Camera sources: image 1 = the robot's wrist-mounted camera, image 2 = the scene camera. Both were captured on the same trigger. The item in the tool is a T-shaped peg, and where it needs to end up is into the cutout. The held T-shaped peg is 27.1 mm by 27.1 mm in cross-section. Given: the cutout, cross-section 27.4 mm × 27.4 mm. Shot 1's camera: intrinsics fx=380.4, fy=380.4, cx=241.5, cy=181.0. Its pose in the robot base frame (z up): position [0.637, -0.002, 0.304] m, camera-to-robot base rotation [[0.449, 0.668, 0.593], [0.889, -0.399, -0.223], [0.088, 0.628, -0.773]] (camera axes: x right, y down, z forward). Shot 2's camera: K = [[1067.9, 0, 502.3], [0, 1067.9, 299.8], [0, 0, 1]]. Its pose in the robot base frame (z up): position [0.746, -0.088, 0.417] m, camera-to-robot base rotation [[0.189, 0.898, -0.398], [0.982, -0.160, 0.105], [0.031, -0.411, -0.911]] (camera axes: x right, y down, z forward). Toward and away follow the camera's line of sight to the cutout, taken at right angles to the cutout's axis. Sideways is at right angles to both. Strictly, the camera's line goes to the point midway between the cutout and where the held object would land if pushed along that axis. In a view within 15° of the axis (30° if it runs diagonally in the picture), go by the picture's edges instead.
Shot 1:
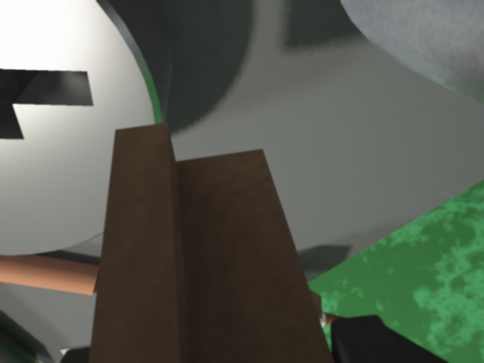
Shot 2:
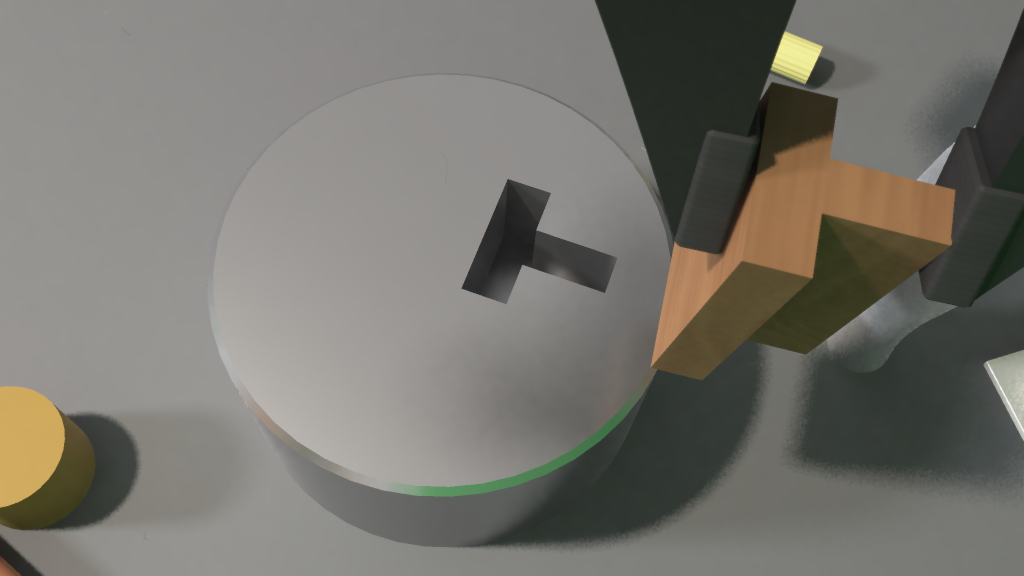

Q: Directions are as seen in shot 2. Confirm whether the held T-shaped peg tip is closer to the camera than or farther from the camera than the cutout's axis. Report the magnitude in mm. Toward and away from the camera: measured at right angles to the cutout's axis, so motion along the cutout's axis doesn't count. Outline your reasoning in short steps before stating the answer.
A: Shot 2: leading end at x=736, y=315, cutout at x=547, y=253
Shot 1: leading end at x=199, y=173, cutout at x=26, y=87
Let g be the gap along the axis, d the offset away from shot 2's camera, and s the offset to the right in shot 2
s ≈ 37.9 mm
In shot 2 it looks -5.9 mm out along the axis: 0.46 g + 0.87 d - 0.17 s = -5.9
In shot 1 it looks -5.8 mm out along the axis: 0.55 g - 0.6 d - 0.58 s = -5.8
Solving: g = 19.1 mm, d = -9.5 mm
So: closer, 9.5 mm
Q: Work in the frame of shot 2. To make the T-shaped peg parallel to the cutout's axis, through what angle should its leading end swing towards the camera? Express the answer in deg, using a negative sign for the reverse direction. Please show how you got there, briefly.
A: Leading end at x=736, y=315
50 mm back along its center line: x=844, y=205
If it were straight, that would be at x=819, y=171
The difference has a component of 23.3 px closer to the camera
At about 6.11 px/mm, that's 23.3 / 6.11 = 3.8 mm
Its rear end leans asin(3.8 / 50) = 4° that way, so its leading end points farther from the camera
So: 4
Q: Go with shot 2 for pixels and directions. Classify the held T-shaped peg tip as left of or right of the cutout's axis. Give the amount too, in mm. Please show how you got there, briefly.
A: Leading end at x=736, y=315, cutout at x=547, y=253
Gap along the axis ≈ 19.0 mm
Pushed straight in, it lands at x=714, y=353
Its miss has a component of 189.9 px right
Scale that way ≈ 5.01 px/mm
Offset = 189.9 / 5.01 = 37.9 mm
So: right, 37.9 mm
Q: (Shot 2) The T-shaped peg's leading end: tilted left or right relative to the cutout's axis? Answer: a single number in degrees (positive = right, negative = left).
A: -5
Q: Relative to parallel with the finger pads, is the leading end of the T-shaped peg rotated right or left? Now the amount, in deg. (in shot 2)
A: left, 4°
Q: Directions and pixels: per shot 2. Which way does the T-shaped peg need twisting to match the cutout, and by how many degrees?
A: Clockwise, 7°
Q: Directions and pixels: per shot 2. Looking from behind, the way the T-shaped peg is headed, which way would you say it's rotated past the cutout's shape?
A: Counterclockwise.
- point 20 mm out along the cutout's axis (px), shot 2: x=555, y=205
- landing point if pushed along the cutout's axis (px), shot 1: x=199, y=126
